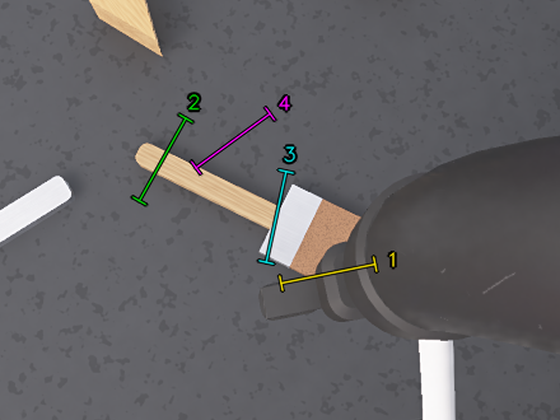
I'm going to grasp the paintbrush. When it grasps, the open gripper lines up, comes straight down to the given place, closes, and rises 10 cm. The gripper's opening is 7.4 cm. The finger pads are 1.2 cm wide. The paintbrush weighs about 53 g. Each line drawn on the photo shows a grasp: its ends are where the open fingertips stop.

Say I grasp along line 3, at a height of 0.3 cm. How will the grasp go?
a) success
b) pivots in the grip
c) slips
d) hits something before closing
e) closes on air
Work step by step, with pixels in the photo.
Open fingertips: [266, 262] and [286, 171]
Way in: clear.
The fingers overlap it by 1.0 cm from their tips.
Width at the pads: 4.3 cm
Once gripped, the pads press on it about 15° from head-on.
Weight: about 53 g
Center of mass: [275, 218], 0.6 cm horizontally from the middle of where it's gripped
The pads can hold that.
Answer: a
